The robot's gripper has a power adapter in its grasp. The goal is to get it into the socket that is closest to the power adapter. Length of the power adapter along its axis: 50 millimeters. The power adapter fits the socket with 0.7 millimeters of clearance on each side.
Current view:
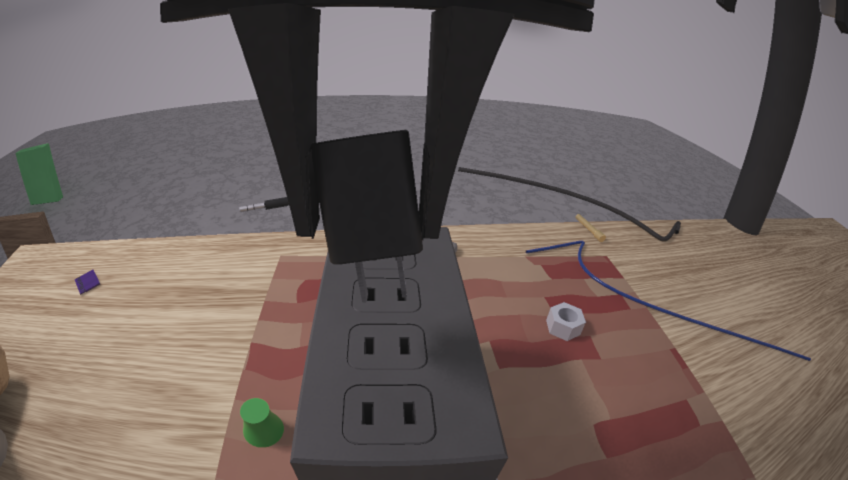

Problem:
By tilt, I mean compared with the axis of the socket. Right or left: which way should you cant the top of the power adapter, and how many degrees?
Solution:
Right, 9 degrees

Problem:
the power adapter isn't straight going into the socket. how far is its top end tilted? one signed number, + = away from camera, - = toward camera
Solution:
+17°

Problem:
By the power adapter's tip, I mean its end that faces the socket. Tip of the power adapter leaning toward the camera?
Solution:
Yes

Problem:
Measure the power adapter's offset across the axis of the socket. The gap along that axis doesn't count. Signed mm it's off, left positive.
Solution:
1 mm
